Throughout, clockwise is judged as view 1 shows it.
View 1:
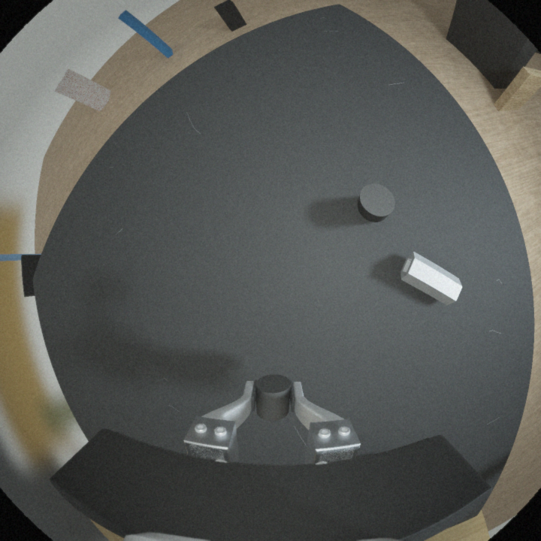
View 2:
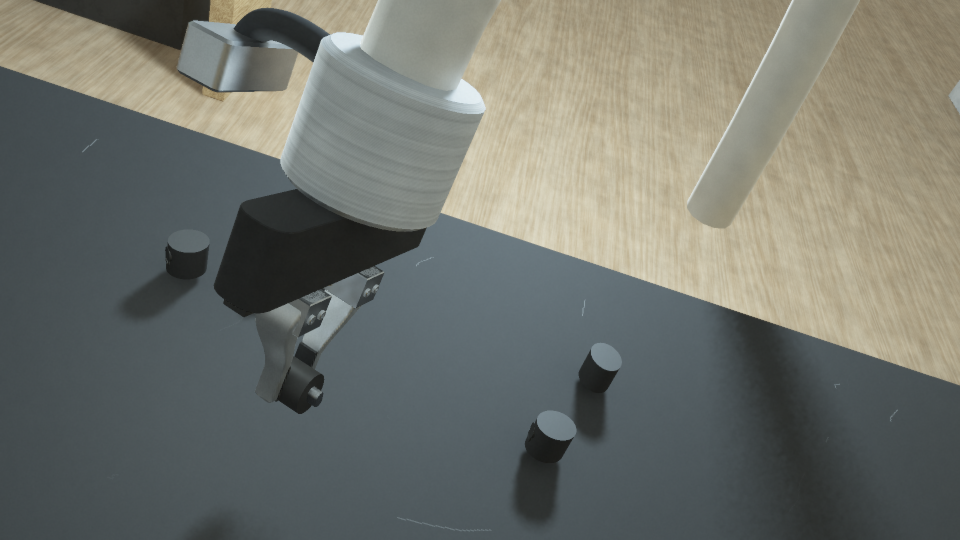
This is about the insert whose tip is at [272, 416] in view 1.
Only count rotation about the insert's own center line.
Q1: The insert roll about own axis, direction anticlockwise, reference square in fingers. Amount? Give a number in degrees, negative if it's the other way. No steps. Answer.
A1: -16.9
